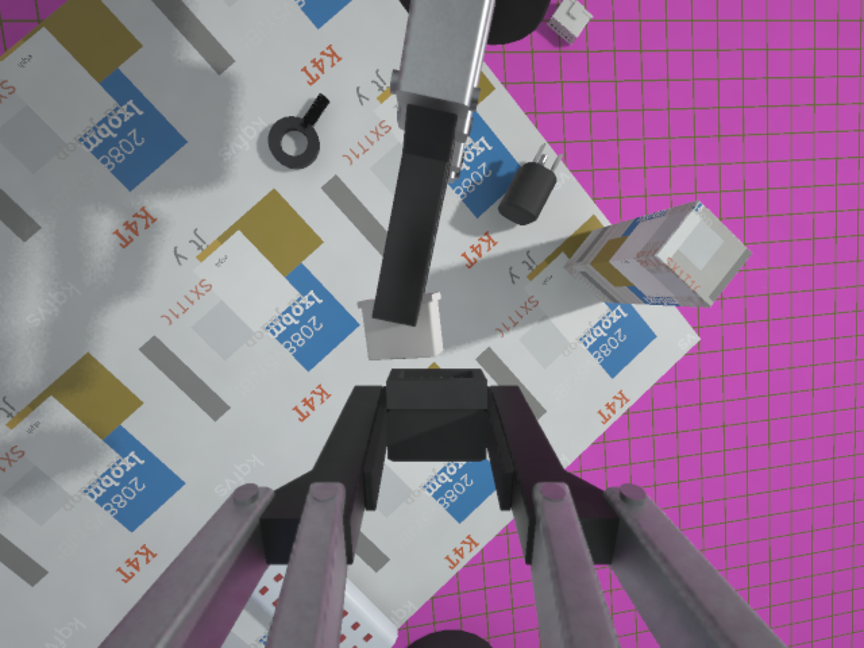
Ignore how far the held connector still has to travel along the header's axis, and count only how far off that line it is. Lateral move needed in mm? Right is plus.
9 mm
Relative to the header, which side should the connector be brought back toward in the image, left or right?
Right
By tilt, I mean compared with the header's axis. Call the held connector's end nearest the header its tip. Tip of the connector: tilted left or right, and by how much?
Right by 7°
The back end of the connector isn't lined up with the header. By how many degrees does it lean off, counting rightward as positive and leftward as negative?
-7°
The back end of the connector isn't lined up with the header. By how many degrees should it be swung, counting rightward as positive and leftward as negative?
+7°
